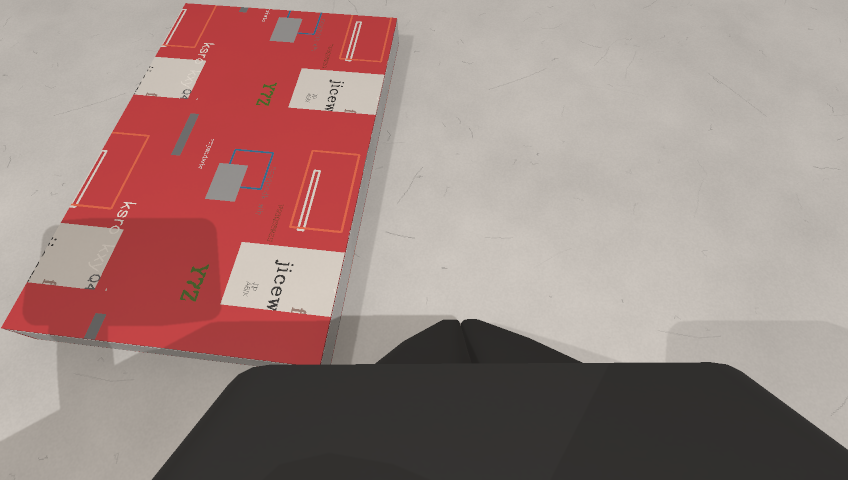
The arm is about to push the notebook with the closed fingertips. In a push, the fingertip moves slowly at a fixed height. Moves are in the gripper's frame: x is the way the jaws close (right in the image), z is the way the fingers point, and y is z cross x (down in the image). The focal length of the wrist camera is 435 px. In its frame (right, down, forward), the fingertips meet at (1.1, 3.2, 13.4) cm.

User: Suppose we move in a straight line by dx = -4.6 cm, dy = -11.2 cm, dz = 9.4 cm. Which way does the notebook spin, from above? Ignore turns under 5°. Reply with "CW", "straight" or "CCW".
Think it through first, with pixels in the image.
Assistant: The push goes from (460, 344) to (346, 28).
In the image, it goes mostly up.
The center of mass is at (243, 154).
The push's line passes right of the center of mass.
Pushing up, right of the center of mass, turns it counterclockwise.
Answer: CCW

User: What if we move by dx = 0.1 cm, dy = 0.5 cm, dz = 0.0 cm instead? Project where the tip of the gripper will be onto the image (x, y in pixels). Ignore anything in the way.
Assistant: (464, 357)

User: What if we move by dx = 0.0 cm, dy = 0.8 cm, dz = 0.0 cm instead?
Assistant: (459, 368)

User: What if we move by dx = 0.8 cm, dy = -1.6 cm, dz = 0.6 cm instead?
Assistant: (484, 287)
